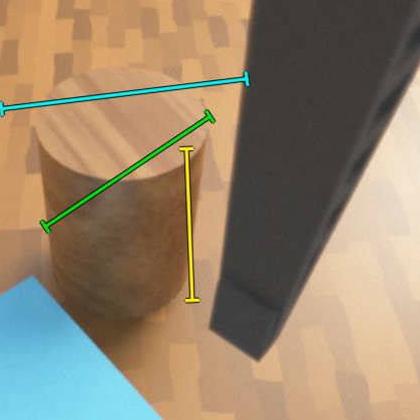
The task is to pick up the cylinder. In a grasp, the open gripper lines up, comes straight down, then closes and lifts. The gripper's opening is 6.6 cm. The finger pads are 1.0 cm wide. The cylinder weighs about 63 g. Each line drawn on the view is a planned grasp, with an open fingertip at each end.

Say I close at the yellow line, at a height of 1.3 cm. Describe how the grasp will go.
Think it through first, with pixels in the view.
Open fingertips: [192, 300] and [186, 148]
Way in: clear.
The fingers overlap it by 4.9 cm from their tips.
They meet a corner or a slope.
That's too steep for friction to hold.
Answer: It slips out as the fingers close.
